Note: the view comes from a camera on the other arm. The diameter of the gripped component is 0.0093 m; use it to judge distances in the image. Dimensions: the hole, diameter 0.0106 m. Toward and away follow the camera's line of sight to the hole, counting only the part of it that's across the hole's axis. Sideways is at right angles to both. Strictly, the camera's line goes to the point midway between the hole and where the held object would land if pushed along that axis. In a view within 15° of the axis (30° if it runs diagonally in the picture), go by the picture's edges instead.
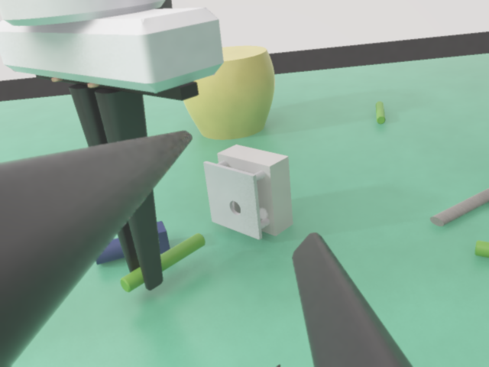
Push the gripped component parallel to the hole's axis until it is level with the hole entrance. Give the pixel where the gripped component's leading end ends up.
x=236, y=217

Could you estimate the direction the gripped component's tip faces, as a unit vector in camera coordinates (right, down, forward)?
[0.67, -0.37, 0.64]

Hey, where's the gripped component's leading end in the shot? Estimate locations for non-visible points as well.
x=201, y=239

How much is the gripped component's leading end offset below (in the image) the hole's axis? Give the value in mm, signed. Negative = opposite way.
6

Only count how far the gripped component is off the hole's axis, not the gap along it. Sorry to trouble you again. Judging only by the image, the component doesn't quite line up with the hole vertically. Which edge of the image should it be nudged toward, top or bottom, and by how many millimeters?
Top, 6 mm

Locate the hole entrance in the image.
x=235, y=207

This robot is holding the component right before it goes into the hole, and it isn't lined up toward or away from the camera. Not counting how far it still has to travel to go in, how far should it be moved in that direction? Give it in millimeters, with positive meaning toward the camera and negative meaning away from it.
+4 mm

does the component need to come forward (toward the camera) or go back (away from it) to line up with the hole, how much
forward, 4 mm

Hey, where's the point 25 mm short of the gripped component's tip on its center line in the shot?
x=171, y=257

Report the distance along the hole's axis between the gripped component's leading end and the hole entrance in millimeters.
33 mm

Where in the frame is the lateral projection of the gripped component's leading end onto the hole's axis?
x=199, y=228

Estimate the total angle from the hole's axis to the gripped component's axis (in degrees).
0
